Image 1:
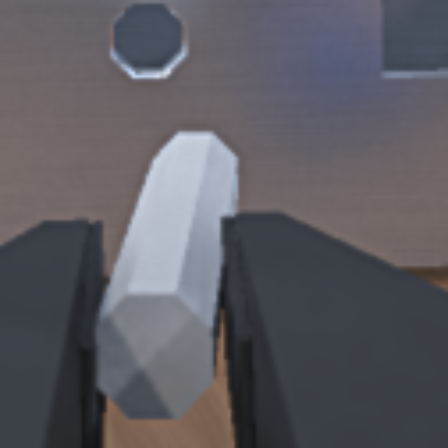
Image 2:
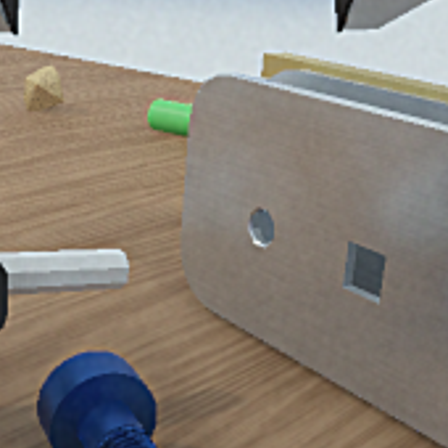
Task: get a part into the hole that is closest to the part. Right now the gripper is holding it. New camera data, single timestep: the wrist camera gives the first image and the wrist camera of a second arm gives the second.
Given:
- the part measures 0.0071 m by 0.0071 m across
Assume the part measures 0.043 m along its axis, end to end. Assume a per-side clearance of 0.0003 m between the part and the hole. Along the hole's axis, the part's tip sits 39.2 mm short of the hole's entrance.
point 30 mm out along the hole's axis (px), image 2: [148, 246]
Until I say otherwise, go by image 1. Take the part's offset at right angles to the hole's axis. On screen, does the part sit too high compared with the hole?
No
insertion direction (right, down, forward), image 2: [0.83, -0.14, 0.55]
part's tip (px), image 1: [195, 176]
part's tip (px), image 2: [119, 268]
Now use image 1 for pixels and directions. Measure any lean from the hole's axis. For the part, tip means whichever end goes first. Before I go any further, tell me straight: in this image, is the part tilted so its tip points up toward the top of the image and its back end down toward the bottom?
No
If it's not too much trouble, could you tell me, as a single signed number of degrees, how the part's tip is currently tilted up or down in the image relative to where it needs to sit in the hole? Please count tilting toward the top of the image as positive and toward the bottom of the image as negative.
-5°
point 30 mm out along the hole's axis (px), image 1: [149, 120]
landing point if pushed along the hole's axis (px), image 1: [184, 57]
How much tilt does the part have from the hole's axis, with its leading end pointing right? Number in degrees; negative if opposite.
5
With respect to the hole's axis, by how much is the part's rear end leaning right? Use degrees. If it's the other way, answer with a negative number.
-5
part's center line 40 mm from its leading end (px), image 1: [157, 336]
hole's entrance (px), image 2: [261, 227]
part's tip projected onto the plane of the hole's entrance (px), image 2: [272, 241]
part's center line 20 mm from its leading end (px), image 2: [23, 273]
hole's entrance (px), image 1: [148, 39]
